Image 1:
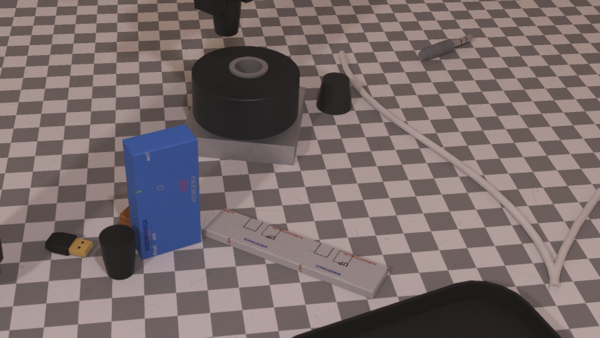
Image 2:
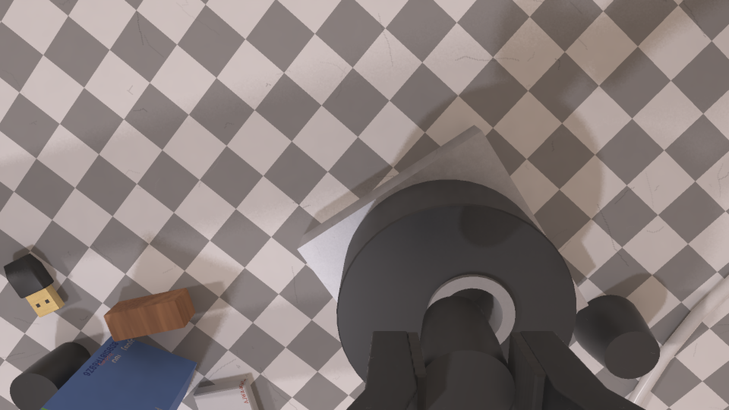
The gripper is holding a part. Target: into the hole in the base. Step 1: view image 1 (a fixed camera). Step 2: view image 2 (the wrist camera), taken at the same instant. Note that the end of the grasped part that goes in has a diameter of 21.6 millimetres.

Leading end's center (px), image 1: (226, 30)
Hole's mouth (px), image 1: (248, 66)
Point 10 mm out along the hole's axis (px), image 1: (248, 55)
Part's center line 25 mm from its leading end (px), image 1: (226, 1)
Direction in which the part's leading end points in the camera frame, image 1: [-0.05, 0.77, 0.64]
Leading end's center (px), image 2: (453, 323)
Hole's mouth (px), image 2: (471, 316)
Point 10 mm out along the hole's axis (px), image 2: (475, 331)
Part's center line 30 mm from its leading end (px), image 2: (465, 391)
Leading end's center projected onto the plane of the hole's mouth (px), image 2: (442, 280)
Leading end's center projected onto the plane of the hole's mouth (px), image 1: (226, 65)
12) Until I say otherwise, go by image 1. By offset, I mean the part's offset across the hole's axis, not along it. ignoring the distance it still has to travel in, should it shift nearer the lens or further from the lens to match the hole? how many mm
nearer the lens, 1.6 mm
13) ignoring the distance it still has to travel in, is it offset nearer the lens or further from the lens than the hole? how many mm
further from the lens, 1.6 mm
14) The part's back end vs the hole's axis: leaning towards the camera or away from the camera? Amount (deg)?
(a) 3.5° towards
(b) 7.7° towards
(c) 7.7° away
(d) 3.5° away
a
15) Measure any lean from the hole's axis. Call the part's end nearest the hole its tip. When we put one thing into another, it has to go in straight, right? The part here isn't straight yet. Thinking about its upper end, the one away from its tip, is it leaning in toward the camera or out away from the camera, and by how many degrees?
In toward the camera, 3.5 degrees.
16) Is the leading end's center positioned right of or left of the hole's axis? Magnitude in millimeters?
Left, 17.4 mm
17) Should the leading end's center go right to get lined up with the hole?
Yes
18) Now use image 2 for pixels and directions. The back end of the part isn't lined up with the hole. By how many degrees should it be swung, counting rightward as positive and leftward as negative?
+2.9°
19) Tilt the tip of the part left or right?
Left
